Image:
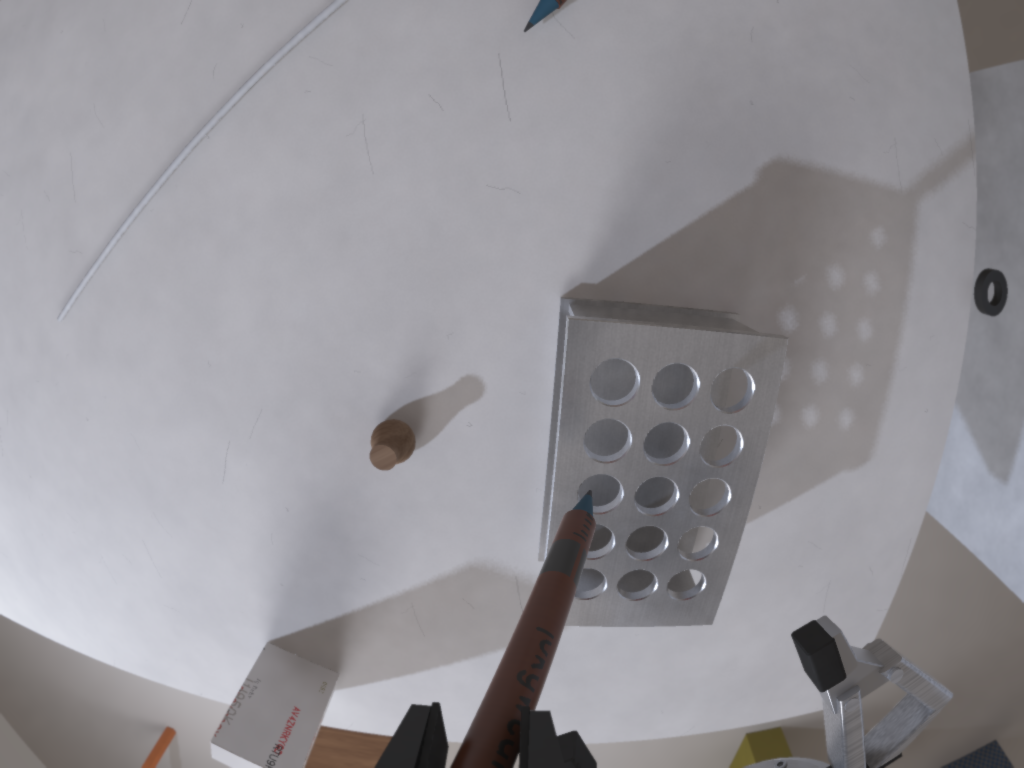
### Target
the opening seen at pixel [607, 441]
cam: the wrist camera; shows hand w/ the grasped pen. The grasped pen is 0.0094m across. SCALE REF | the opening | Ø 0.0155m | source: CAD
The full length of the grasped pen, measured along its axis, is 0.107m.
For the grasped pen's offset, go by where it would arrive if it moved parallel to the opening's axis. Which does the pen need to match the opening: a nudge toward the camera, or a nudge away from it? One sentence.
It needs a nudge toward the camera.
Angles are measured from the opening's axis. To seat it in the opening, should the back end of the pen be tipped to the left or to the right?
right
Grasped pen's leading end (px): [590, 491]
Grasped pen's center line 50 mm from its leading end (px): [549, 604]
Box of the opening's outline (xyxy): [584, 419, 630, 462]
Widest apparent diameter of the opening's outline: 46 px
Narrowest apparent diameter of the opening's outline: 42 px
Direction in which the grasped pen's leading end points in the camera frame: [0.30, -0.32, 0.90]
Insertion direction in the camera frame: [0.05, -0.30, 0.95]
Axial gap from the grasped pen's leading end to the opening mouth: 21.2 mm
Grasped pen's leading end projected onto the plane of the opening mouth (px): [584, 460]
